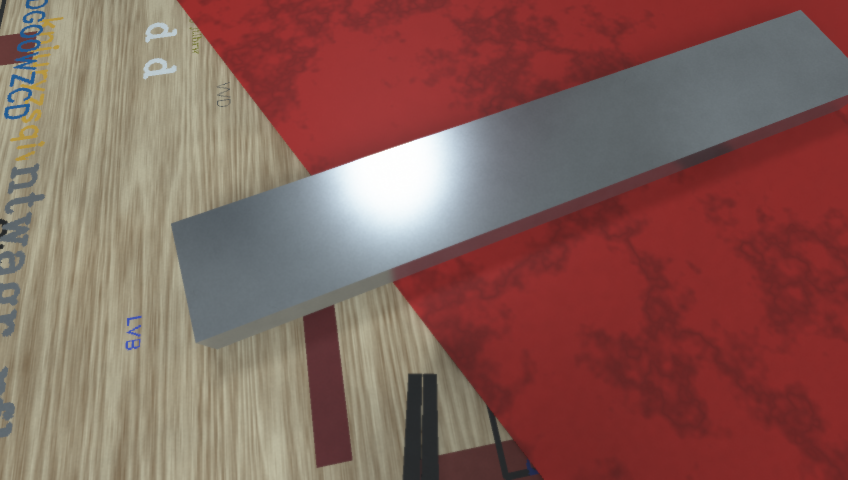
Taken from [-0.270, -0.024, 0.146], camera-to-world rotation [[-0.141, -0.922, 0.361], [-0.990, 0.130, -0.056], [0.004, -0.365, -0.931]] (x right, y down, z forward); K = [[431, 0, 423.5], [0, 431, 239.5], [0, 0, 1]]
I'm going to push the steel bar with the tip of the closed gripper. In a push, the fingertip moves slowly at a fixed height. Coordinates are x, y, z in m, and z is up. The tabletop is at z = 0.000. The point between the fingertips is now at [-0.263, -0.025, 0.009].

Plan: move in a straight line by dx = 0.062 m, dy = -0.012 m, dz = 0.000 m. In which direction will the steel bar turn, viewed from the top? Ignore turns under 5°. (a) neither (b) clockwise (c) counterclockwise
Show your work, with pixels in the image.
The push goes from [422, 385] to [431, 196].
In the image, it goes mostly up.
The center of mass is at [542, 160].
The push's line passes left of the center of mass.
Pushing up, left of the center of mass, turns it clockwise.
Answer: b

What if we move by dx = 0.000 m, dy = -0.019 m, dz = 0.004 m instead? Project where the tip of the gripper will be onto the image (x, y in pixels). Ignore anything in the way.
[487, 374]
